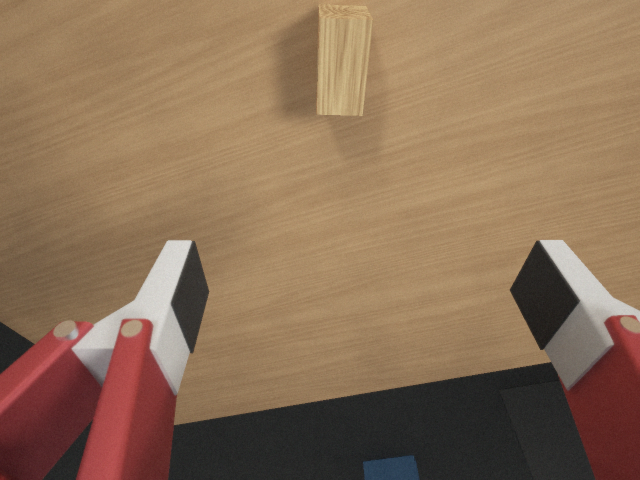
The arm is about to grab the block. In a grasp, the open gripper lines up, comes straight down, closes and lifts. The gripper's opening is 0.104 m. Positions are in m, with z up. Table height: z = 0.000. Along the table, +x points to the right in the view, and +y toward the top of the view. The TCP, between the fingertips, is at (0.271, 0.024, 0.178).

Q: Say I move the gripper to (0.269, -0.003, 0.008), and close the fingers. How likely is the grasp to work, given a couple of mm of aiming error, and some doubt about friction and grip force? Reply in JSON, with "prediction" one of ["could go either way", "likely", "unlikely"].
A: {"prediction": "unlikely"}

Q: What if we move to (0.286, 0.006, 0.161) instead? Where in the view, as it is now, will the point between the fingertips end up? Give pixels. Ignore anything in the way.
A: (394, 265)

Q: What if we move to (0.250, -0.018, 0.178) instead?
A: (304, 340)

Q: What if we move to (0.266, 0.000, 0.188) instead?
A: (348, 333)
